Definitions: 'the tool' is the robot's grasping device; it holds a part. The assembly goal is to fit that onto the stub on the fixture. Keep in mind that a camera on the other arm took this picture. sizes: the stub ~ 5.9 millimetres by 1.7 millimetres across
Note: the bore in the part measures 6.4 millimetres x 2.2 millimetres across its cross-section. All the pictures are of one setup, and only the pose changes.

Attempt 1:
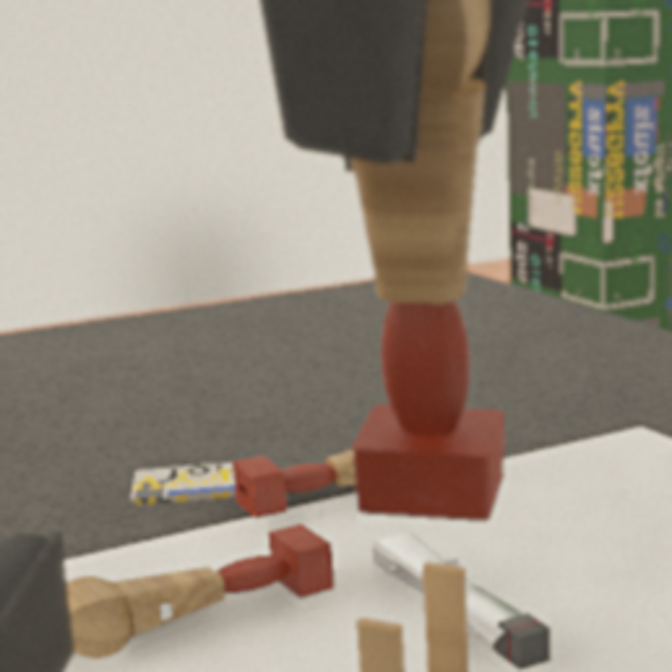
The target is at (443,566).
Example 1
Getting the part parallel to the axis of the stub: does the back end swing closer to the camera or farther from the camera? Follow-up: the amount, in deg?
farther, 9 deg
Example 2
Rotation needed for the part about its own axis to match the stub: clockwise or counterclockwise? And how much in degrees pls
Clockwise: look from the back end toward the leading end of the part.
clockwise, 14 deg
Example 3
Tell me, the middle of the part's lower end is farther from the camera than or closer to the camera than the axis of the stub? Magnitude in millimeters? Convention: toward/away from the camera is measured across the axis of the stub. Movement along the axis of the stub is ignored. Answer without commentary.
farther, 3.1 mm
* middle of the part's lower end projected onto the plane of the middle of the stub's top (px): (435,557)
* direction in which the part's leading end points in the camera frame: [0.04, 0.87, 0.49]

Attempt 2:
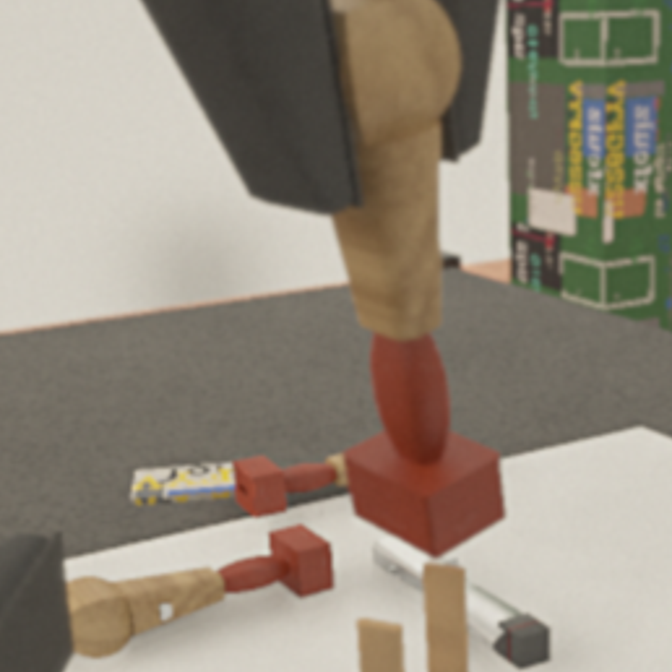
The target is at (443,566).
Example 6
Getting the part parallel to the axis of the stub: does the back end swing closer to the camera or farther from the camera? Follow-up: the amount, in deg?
farther, 11 deg
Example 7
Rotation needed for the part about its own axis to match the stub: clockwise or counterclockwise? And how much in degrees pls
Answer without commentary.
counterclockwise, 24 deg
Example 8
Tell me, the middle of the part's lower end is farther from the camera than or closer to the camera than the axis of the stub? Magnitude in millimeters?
farther, 3.1 mm
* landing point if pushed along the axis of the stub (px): (431,557)
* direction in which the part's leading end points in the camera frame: [0.12, 0.85, 0.52]

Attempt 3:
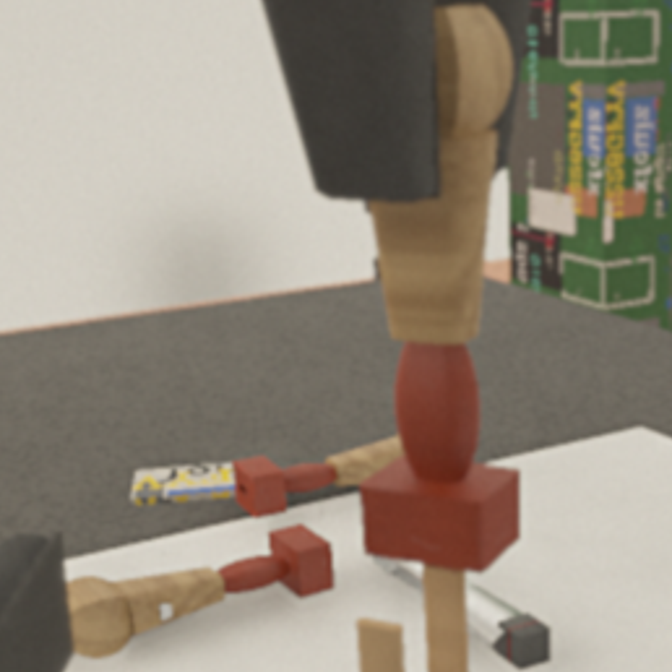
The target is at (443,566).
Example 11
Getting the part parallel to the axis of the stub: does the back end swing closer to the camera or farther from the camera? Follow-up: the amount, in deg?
0 deg
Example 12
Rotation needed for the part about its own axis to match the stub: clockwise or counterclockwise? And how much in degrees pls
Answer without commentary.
0 deg
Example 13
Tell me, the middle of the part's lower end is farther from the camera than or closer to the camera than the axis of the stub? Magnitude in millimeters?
0.0 mm
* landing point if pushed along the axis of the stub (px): (443,566)
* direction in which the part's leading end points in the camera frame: [0.04, 0.94, 0.35]

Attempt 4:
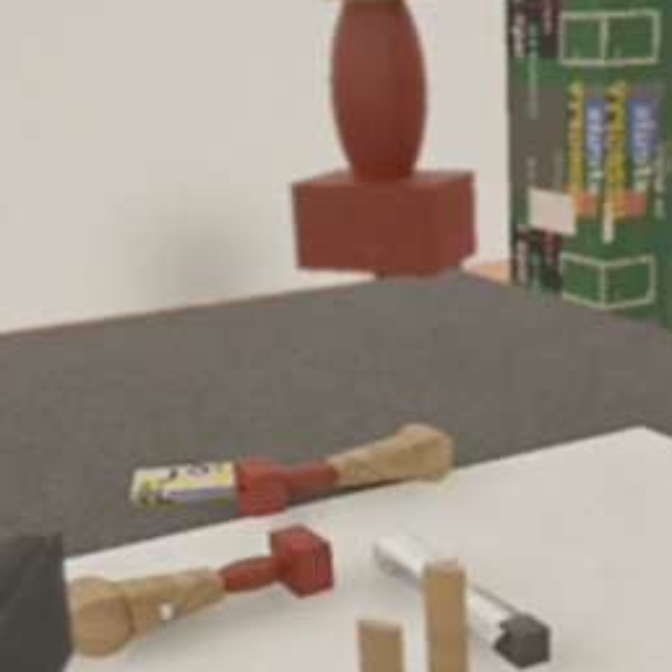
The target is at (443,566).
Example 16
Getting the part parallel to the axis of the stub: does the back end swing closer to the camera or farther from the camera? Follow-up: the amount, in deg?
farther, 1 deg
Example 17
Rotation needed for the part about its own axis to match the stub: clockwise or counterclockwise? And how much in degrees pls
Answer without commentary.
clockwise, 2 deg
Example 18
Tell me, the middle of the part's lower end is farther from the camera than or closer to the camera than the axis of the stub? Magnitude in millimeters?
closer, 8.5 mm
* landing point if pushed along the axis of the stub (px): (405,597)
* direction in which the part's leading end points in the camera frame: [0.04, 0.93, 0.36]

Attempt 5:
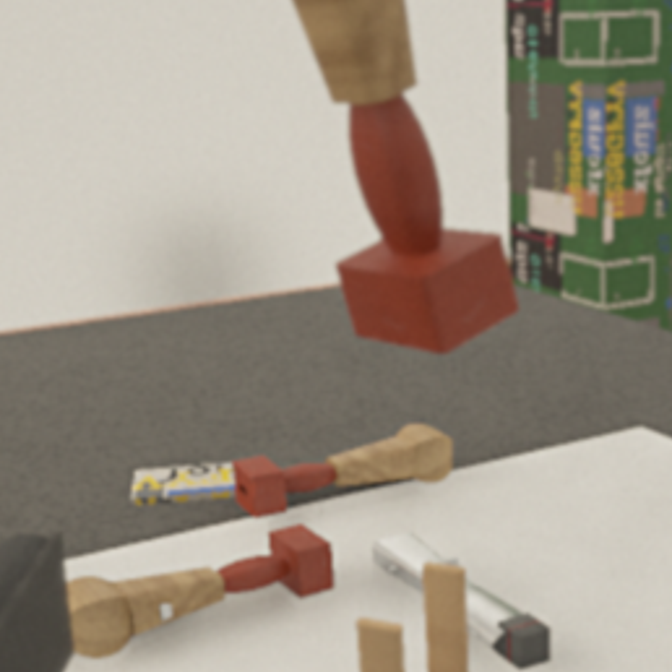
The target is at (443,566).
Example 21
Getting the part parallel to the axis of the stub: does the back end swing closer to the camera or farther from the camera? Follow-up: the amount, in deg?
farther, 8 deg
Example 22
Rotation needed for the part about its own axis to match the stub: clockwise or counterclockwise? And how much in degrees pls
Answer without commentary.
counterclockwise, 24 deg
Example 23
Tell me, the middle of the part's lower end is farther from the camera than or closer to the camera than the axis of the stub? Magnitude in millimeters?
closer, 1.8 mm
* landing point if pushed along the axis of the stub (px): (446,572)
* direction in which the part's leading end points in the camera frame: [0.25, 0.85, 0.46]

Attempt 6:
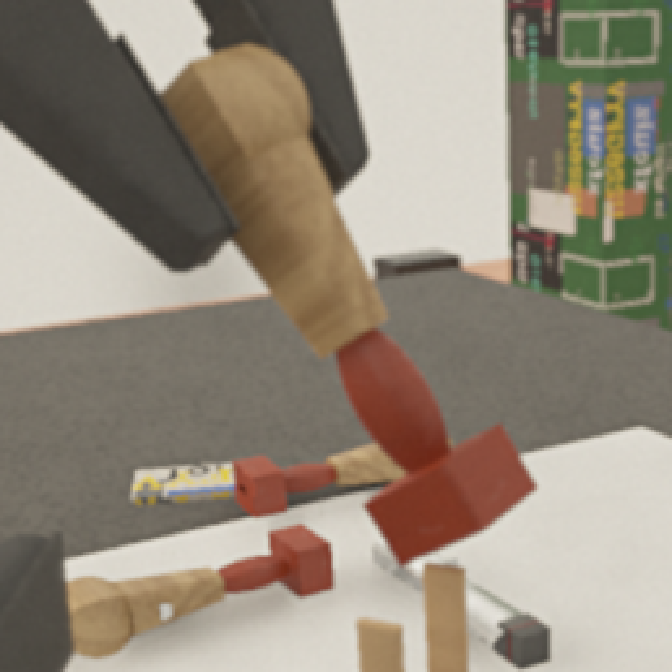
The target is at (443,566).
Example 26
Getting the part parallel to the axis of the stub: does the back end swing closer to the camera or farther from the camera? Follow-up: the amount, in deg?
closer, 14 deg
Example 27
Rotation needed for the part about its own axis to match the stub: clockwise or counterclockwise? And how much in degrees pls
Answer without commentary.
counterclockwise, 13 deg
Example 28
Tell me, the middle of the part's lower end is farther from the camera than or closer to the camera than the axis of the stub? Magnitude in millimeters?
closer, 1.6 mm
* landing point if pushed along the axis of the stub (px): (470,571)
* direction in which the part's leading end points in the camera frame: [0.51, 0.85, 0.09]

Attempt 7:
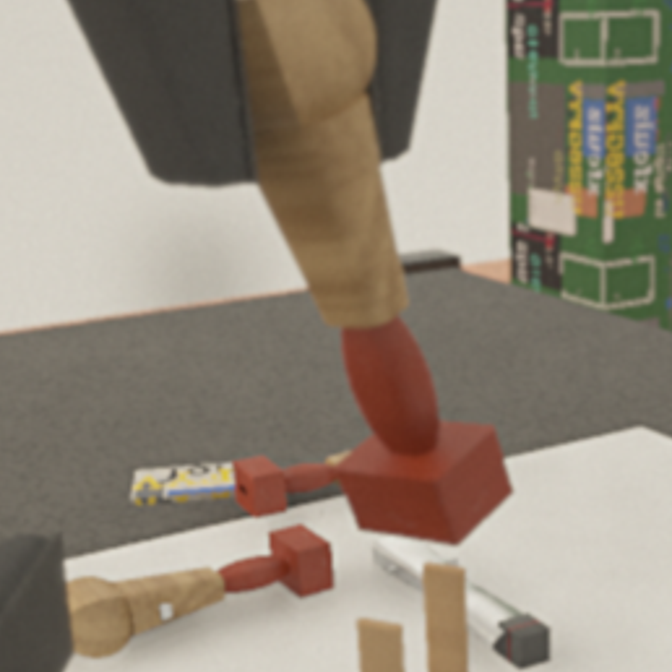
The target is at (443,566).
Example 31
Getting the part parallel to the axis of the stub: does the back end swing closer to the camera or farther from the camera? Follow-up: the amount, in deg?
farther, 8 deg
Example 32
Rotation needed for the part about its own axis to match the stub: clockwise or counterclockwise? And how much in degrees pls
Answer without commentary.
counterclockwise, 14 deg
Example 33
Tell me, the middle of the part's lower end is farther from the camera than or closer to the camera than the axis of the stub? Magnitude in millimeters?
closer, 1.9 mm
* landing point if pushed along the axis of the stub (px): (438,573)
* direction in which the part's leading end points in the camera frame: [0.29, 0.84, 0.46]

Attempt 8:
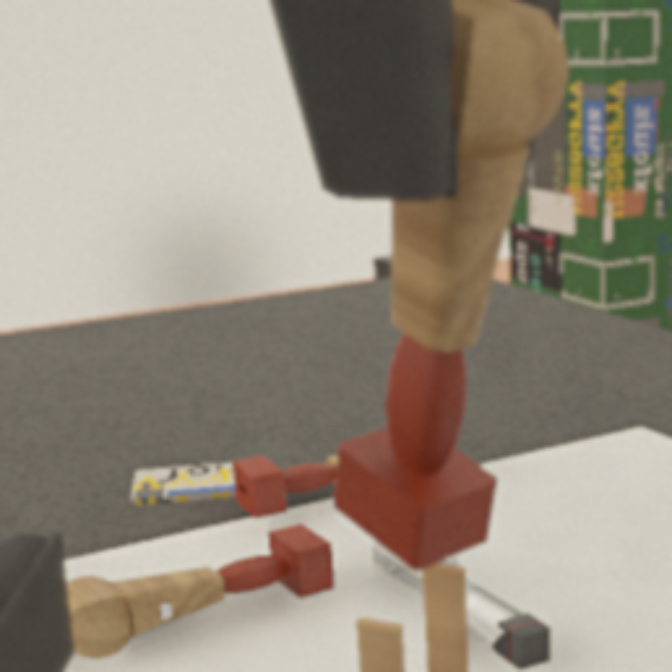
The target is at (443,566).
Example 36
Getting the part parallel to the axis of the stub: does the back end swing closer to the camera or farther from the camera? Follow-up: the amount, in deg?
farther, 13 deg
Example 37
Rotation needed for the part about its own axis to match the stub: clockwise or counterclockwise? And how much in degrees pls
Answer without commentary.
counterclockwise, 23 deg
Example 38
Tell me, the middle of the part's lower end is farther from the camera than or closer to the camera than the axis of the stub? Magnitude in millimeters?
farther, 1.2 mm
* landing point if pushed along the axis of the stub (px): (411,564)
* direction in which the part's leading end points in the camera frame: [-0.11, 0.84, 0.54]
